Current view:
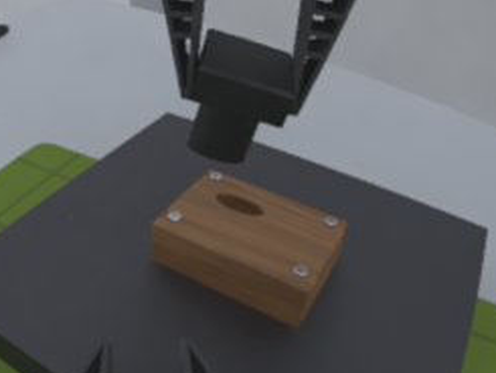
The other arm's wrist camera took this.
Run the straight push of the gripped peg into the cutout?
No. Swing the gripped peg's rear end 13 deg left and 5 deg farther from the camera, pivoting on its lower end. Roll it 24 deg clockwise, as seen from its rear end. Shift the gripped peg 10.1 mm right and 9.1 mm farther from the camera. Then slide it straight in.
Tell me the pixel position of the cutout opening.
[239, 204]
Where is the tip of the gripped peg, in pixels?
[214, 154]
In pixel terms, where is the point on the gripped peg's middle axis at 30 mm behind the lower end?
[243, 75]
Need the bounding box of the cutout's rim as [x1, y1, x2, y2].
[215, 193, 264, 216]
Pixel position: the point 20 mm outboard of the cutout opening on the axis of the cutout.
[245, 157]
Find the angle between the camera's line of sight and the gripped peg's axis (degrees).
53 deg
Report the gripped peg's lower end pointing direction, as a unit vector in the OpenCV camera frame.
[-0.18, 0.70, 0.69]
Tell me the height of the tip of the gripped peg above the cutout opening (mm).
25.7 mm
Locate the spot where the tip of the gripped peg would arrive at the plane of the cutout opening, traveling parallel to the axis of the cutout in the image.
[209, 217]
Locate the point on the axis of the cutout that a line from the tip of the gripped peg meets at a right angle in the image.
[247, 143]
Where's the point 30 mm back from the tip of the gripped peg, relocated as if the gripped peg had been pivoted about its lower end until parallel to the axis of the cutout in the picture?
[220, 66]
